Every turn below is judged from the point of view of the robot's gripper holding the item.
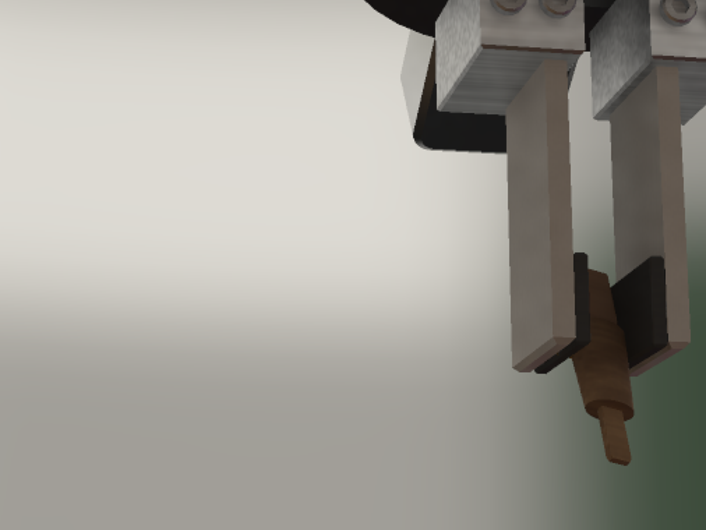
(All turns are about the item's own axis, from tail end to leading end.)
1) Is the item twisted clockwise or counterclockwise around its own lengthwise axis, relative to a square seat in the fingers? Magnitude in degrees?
Counterclockwise, 15°
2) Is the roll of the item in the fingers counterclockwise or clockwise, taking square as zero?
Counterclockwise
